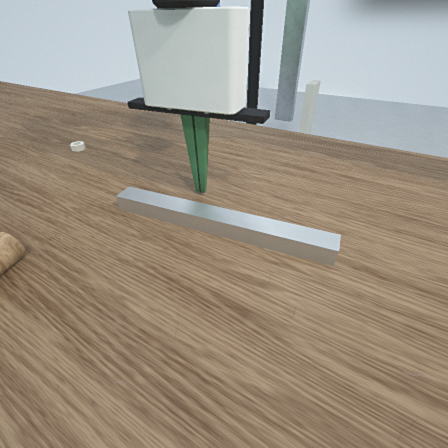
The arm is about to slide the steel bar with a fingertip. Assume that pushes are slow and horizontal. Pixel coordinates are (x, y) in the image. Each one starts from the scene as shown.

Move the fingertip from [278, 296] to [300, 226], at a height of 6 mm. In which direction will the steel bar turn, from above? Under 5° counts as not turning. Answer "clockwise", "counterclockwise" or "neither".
counterclockwise

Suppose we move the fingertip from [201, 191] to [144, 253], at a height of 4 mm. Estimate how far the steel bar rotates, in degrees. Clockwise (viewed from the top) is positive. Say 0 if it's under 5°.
-35

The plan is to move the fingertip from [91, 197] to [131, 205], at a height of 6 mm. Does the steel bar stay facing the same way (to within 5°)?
Yes

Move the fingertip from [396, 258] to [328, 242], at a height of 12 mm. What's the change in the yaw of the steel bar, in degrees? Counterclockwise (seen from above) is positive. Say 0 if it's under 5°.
0

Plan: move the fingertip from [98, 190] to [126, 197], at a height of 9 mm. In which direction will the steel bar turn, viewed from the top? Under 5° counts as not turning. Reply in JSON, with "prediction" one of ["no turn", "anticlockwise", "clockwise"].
{"prediction": "no turn"}

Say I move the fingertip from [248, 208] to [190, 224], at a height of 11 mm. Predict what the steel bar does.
It slides along with almost no turn.
